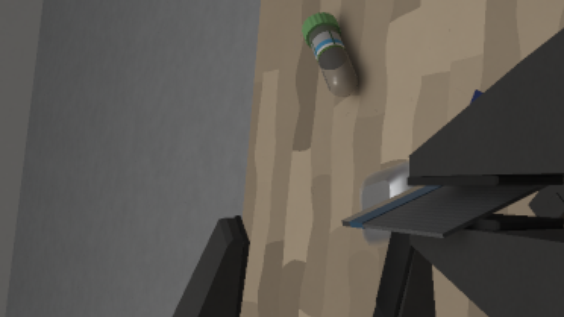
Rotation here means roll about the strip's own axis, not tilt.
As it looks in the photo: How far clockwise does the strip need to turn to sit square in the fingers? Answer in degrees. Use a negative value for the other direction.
22
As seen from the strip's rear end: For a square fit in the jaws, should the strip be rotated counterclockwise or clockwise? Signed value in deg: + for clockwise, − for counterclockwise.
22
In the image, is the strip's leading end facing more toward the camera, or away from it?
away
